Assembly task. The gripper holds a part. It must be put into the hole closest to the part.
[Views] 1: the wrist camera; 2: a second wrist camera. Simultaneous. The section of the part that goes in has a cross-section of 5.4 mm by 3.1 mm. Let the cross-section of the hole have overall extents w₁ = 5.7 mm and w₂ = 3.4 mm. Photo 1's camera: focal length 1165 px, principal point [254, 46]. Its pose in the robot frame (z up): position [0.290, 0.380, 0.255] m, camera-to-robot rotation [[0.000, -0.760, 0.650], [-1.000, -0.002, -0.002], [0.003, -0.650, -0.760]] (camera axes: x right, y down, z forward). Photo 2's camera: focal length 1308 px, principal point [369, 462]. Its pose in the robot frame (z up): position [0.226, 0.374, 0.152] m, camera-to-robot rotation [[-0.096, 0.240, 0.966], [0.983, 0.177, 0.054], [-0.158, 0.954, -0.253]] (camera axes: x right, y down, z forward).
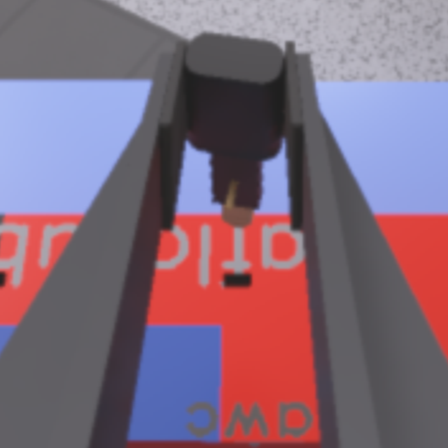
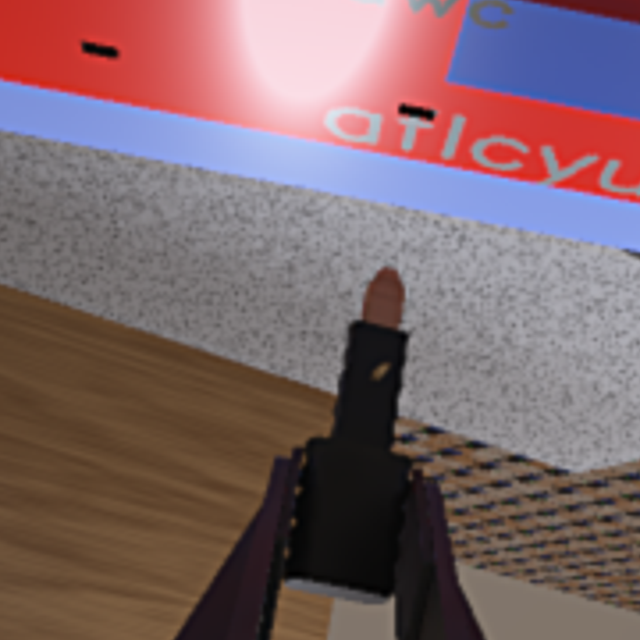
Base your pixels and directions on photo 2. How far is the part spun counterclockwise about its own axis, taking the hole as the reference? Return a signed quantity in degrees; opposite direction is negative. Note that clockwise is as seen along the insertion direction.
-10
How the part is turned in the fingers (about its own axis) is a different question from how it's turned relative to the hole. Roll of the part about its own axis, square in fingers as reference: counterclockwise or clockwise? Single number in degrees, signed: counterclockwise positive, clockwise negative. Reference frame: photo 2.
-10
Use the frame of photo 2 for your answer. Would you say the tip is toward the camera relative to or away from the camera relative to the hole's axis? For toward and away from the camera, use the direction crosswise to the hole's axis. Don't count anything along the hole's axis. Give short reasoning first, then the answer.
Photo 2: tip at [389, 269], hole at [416, 112]
Photo 1: tip at [238, 224], hole at [237, 279]
Let g be the gap along the axis, d the offset away from photo 2's camera, and s the offset to the right in photo 2
s ≈ -0.2 mm
In photo 2 it looks 22.0 mm out along the axis: 0.87 g + 0.5 d = 22.0
In photo 1 it looks 9.5 mm out along the axis: 0.49 g + 0.87 d - 0.02 s = 9.5
Solving: g = 28.1 mm, d = -4.9 mm
=> Toward
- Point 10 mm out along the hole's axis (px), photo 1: [236, 253]
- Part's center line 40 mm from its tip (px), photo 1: [235, 87]
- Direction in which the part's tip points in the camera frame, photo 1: [0.00, 0.63, 0.78]
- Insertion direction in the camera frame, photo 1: [0.00, 0.65, 0.76]
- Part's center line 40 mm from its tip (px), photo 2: [345, 539]
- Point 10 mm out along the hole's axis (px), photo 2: [406, 171]
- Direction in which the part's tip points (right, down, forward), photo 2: [0.15, -0.95, 0.28]
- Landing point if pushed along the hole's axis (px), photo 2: [418, 95]
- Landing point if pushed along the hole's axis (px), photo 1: [239, 302]
